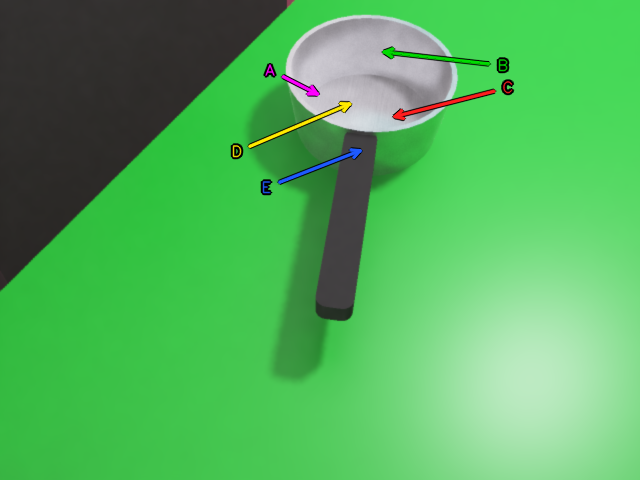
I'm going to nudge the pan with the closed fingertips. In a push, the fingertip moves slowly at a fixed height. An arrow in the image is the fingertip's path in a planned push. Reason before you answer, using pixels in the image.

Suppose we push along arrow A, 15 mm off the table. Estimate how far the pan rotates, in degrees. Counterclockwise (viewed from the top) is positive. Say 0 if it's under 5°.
Center of mass: (366, 113)
Path: (283, 76) to (317, 93)
The line of the push goes through the center of mass.
That leaves almost no lever to turn it.
Answer: 0
